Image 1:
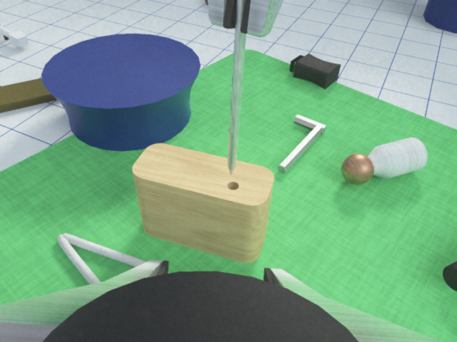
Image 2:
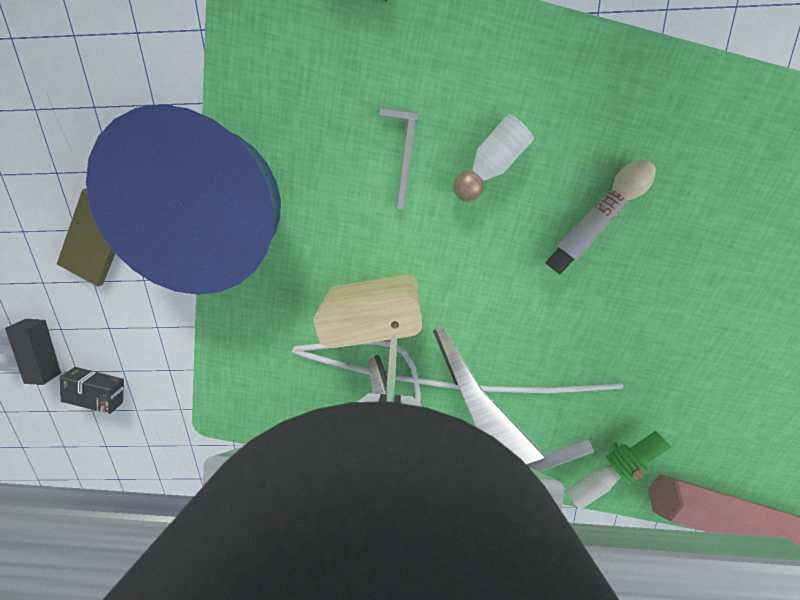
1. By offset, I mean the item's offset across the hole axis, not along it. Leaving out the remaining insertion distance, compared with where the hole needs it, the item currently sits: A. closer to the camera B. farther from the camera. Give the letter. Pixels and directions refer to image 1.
A
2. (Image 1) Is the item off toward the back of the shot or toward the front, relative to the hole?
Toward the front
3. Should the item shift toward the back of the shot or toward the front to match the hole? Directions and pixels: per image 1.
Toward the back
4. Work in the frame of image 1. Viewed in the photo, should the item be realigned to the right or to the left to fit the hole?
Right
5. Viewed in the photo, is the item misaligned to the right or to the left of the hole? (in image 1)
Left
